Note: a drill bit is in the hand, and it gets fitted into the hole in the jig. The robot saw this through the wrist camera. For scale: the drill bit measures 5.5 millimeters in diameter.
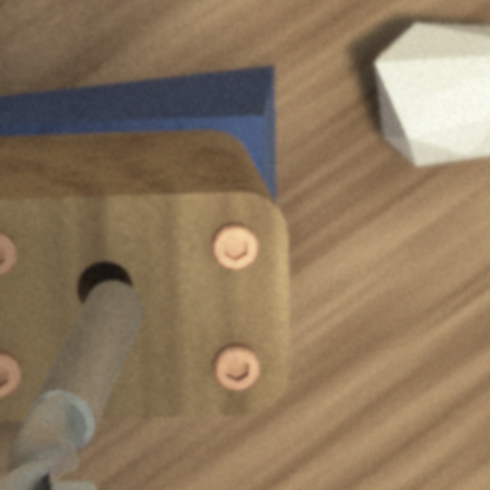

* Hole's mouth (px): [104, 288]
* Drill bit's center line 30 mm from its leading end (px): [54, 435]
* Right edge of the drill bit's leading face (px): [138, 304]
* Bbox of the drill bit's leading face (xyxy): [93, 284, 138, 328]
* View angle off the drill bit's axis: 22°
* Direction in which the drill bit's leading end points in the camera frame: [0.25, -0.20, 0.95]
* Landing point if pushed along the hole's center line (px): [108, 270]
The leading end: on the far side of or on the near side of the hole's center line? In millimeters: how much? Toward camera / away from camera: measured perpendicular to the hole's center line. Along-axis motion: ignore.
Near side, 2 mm
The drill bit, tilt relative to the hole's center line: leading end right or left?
Right
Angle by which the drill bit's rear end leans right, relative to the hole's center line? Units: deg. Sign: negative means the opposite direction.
-13
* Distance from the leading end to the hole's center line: 2 mm
